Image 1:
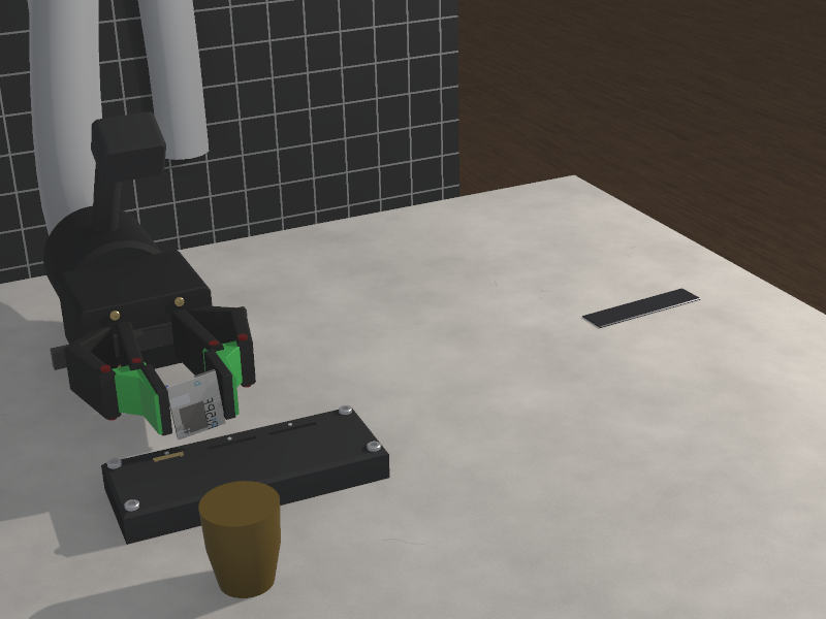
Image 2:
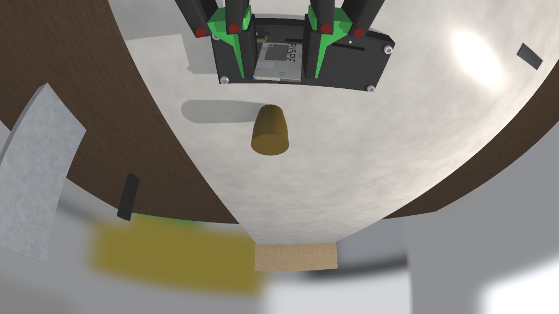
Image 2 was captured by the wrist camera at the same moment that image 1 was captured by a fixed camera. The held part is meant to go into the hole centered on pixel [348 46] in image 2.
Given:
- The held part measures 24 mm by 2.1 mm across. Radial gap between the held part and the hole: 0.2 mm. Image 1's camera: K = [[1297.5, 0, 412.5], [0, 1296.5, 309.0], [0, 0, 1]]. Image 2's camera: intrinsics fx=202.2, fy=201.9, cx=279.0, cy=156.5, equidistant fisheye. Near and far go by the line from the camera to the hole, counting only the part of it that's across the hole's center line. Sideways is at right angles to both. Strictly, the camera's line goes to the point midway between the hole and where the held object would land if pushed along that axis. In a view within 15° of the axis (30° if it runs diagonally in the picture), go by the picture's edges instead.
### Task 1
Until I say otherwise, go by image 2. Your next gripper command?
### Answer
Tilt the held part's back end 8.7° right and 4.2° toward the camera, pivoting on its leading end. Twist it 2.7° clockwise, as seen from its back end. Shift the held part 40.3 mm right and 20.1 mm away from the camera. Then push it straight in.
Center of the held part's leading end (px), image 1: (201,430)
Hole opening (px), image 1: (292,428)
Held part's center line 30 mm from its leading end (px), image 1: (191,381)
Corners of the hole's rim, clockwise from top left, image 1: (268,432), (315,422), (316,424), (269,435)
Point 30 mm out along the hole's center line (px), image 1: (288,375)
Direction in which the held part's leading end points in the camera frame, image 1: [0.07, 0.82, 0.57]
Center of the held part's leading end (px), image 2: (282,44)
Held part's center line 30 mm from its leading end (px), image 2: (277,76)
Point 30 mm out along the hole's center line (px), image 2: (361,71)
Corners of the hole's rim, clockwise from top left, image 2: (332,42), (365,48), (364,51), (331,45)
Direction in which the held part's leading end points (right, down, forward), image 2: [0.11, -0.91, 0.40]
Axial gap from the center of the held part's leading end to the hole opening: 9.6 mm
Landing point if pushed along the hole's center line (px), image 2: (282,37)
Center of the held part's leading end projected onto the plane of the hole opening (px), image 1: (203,447)
